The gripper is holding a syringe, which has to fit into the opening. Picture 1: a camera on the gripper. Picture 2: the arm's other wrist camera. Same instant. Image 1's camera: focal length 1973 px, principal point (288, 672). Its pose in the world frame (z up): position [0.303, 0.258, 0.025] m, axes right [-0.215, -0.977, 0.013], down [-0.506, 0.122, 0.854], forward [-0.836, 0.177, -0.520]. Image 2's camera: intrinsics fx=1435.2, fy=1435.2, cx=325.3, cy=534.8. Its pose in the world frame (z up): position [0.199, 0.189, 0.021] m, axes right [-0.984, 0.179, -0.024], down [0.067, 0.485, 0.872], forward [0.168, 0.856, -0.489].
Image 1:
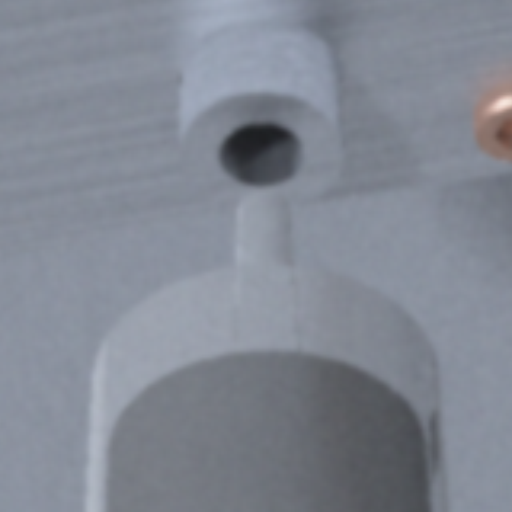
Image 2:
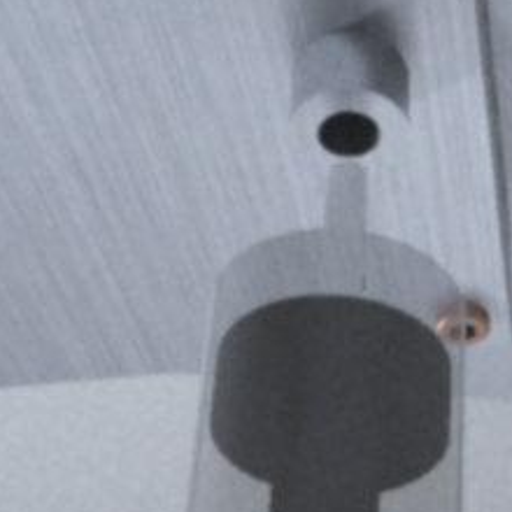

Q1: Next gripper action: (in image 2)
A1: Tilt the syringe's tail end 2° to the right, pivoting on its leading end. Then push it straight in.
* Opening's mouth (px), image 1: (261, 155)
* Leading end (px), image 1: (264, 208)
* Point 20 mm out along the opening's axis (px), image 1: (263, 403)
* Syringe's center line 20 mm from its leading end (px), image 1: (267, 458)
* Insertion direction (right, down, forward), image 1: [-0.01, -0.85, 0.52]
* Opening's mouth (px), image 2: (348, 134)
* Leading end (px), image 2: (348, 173)
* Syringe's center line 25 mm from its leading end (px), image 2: (330, 422)
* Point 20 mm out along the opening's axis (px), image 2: (344, 322)
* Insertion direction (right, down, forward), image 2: [0.02, -0.87, 0.49]
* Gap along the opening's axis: 0.0046 m
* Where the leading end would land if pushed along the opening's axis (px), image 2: (348, 133)
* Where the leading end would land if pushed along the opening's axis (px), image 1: (264, 155)
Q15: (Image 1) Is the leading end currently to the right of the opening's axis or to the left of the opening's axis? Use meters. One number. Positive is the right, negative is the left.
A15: 0.0001
